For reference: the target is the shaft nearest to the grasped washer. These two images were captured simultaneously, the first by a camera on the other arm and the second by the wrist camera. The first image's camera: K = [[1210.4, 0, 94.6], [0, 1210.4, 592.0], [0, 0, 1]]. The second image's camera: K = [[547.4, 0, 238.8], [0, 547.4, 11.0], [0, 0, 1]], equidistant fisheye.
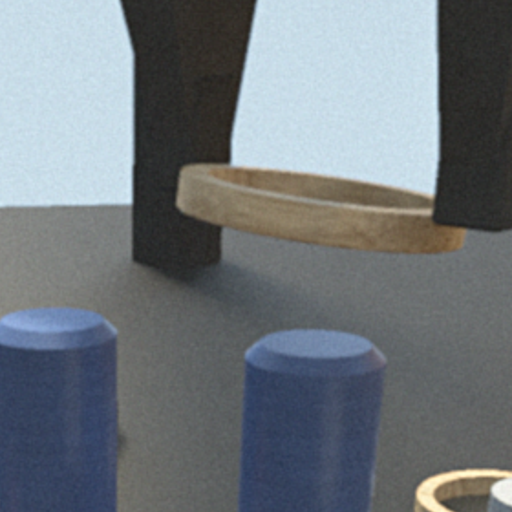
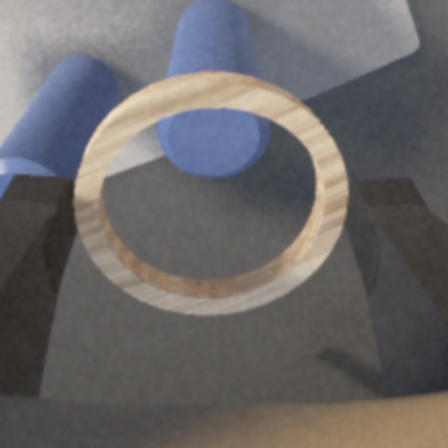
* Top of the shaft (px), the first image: (315, 343)
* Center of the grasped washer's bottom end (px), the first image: (317, 224)
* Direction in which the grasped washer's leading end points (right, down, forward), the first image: [-0.11, 0.90, 0.43]
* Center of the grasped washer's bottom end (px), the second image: (210, 196)
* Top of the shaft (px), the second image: (213, 137)
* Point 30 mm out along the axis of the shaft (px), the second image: (213, 258)
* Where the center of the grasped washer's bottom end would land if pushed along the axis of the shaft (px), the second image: (211, 142)
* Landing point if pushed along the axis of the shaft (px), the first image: (309, 343)

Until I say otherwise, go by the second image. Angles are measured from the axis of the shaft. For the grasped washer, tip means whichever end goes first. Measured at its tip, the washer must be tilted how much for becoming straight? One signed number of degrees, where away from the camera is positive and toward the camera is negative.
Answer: -5.4°

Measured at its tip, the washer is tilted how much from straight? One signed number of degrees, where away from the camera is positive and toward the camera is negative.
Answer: +5.4°

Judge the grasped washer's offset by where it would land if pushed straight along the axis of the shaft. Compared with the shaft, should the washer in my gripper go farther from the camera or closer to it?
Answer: It should go closer to the camera.

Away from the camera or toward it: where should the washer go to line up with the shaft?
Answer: Toward it

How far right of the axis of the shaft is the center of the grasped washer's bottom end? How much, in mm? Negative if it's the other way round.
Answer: -0.4

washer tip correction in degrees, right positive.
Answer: 4.4

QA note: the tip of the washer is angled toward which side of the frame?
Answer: Left
